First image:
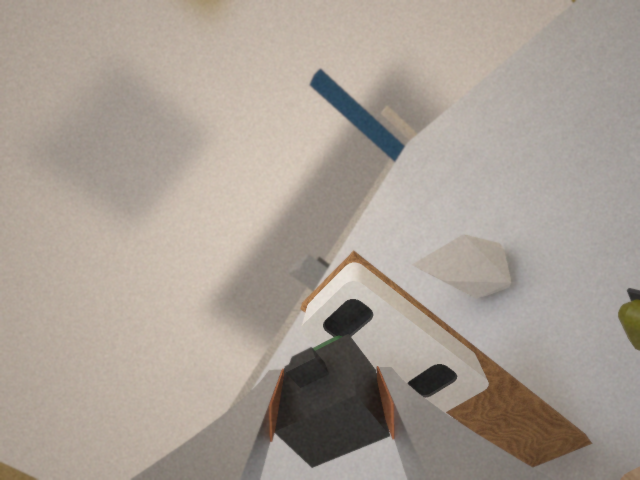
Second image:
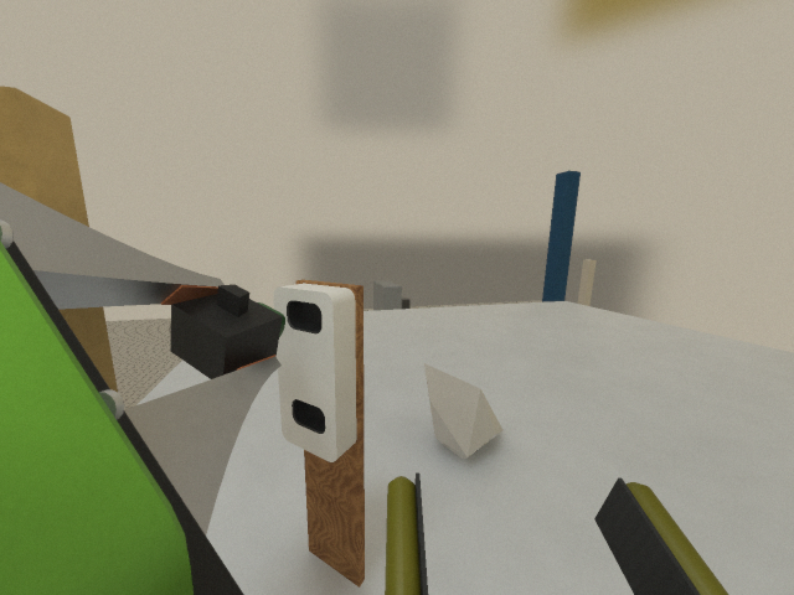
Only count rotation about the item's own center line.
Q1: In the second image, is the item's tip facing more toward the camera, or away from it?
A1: away
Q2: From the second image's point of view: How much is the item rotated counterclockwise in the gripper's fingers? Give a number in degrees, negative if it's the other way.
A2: +31
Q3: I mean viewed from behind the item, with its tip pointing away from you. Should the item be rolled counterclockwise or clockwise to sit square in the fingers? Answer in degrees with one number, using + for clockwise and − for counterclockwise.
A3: +31
